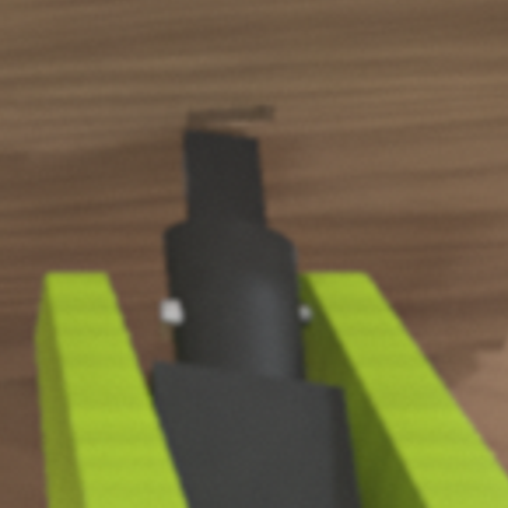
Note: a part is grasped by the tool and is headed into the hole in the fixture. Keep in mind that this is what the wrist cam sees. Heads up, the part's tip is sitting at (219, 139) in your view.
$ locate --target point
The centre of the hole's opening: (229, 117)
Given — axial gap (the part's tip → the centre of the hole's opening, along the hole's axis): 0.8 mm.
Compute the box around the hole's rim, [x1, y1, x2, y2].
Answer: [186, 105, 273, 128]

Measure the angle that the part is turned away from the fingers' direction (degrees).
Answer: 15

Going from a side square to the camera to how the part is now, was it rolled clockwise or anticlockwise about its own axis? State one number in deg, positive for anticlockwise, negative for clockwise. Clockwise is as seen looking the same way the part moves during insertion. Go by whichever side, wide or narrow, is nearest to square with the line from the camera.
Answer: -8

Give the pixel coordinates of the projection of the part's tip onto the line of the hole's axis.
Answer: (231, 126)

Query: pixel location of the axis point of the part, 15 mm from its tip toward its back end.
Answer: (234, 311)

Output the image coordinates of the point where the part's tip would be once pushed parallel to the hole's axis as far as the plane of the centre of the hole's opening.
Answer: (216, 130)

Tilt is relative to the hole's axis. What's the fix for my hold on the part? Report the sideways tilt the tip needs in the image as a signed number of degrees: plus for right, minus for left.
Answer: -9°

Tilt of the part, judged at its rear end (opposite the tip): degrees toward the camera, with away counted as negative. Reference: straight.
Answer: 9°

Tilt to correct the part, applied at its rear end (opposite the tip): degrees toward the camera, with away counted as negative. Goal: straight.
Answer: -9°

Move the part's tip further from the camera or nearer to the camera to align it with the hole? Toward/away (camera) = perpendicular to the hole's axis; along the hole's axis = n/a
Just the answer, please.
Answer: Nearer

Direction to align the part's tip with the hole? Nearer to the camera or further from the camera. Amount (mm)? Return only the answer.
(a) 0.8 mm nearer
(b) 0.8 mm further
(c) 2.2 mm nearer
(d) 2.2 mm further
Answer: c

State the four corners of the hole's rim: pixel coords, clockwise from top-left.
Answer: (188, 111), (273, 105), (269, 122), (186, 128)

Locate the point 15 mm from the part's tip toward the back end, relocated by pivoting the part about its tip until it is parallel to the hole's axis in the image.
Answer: (267, 322)
